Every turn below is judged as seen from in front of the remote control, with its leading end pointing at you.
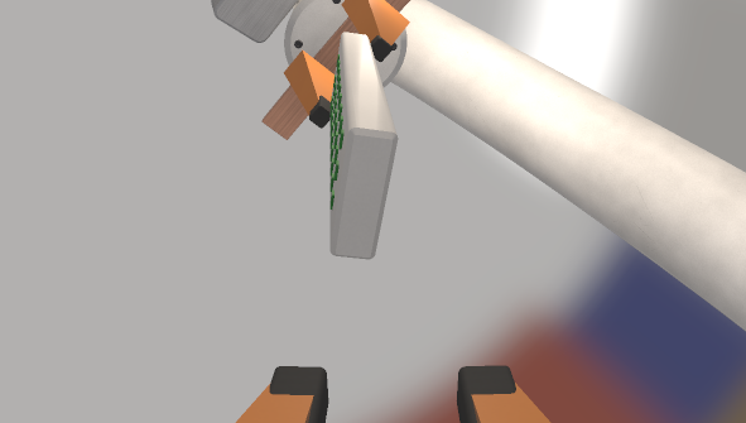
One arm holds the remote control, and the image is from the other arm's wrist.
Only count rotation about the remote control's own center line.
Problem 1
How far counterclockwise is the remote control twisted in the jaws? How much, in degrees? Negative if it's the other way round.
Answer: 32
